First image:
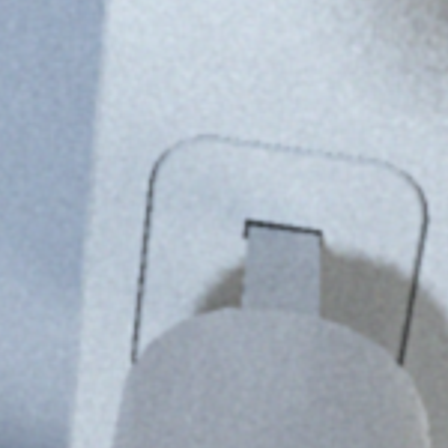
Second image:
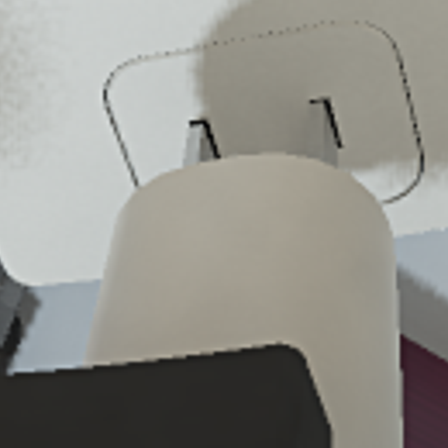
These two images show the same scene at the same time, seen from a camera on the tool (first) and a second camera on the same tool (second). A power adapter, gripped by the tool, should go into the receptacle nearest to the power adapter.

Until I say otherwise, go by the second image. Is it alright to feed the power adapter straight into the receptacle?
Yes. It's lined up and straight, so guide it straight in.
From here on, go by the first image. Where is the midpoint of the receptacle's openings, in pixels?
(274, 293)
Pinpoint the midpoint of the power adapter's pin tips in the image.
(276, 293)
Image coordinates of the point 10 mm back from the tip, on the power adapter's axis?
(272, 371)
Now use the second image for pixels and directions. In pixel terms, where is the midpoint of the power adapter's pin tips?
(263, 135)
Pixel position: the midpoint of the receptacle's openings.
(265, 135)
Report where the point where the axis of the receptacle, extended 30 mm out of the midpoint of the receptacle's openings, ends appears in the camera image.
(247, 347)
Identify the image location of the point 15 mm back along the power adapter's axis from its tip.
(255, 231)
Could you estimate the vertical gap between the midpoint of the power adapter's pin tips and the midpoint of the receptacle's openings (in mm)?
0.2
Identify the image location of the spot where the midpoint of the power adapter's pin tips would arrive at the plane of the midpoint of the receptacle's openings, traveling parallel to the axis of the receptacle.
(263, 134)
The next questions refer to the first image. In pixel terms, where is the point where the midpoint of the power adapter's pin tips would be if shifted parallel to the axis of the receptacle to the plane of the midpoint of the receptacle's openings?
(276, 292)
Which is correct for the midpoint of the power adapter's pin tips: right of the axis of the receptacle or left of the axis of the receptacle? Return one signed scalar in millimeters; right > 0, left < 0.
+0.2
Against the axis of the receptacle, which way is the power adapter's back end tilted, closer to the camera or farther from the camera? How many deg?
0.0°
